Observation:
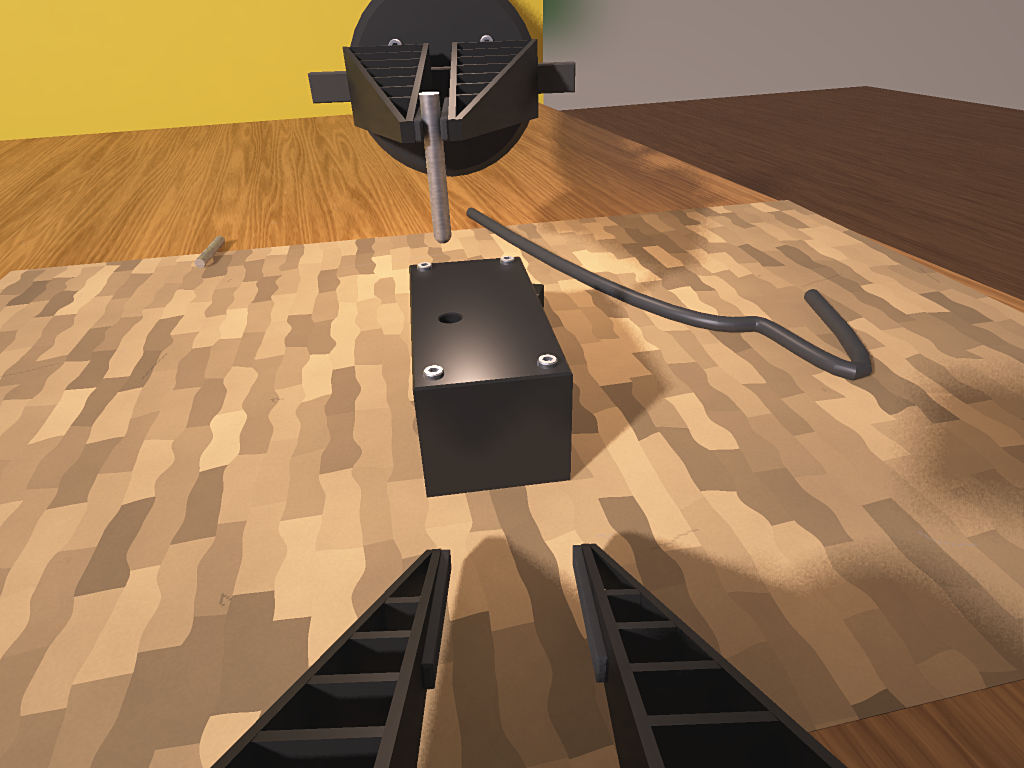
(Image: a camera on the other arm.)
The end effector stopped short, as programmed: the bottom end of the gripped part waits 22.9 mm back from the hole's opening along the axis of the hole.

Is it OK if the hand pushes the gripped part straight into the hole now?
Yes. It's lined up and straight, so slide it straight in.
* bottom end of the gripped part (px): (443, 243)
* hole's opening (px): (450, 317)
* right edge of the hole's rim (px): (461, 317)
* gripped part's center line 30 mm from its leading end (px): (432, 128)
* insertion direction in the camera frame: [0.02, 0.85, 0.53]
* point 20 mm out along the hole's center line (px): (444, 253)
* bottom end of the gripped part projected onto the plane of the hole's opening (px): (449, 317)
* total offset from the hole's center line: 0.2 mm
